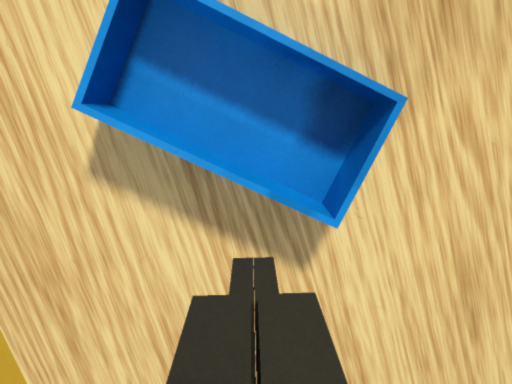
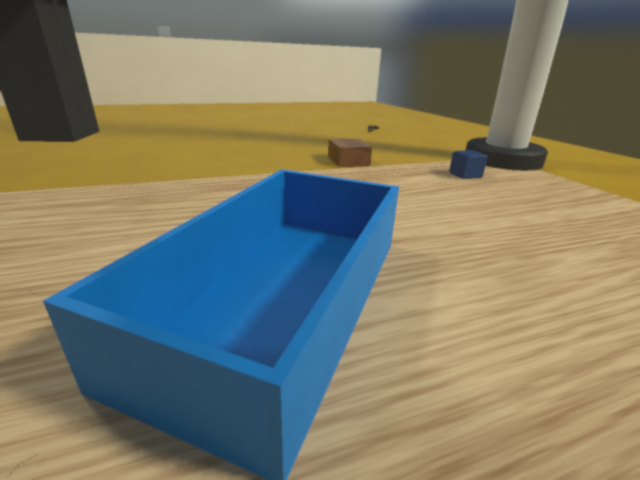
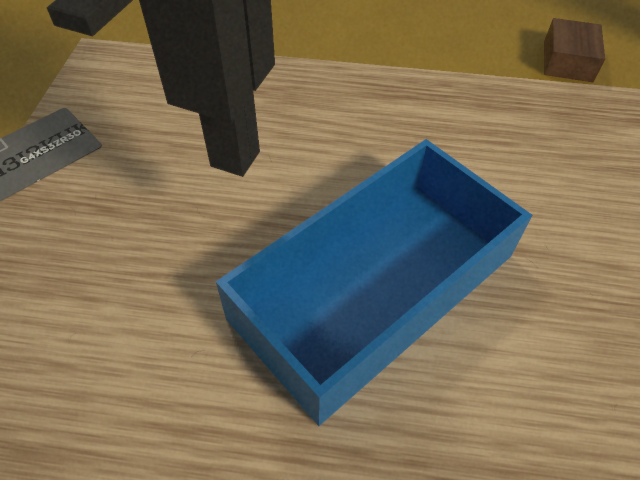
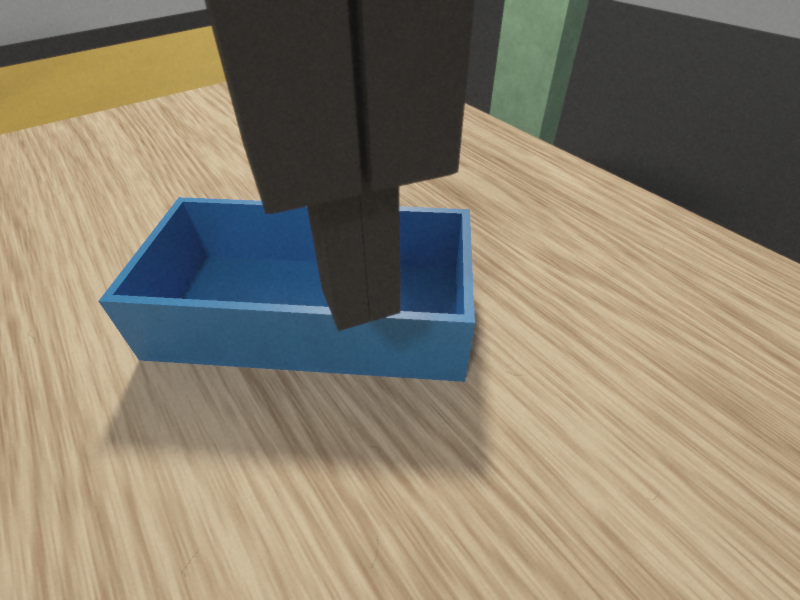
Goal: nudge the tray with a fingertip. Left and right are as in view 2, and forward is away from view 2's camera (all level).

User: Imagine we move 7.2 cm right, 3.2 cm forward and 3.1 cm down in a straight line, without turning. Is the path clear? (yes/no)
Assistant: yes
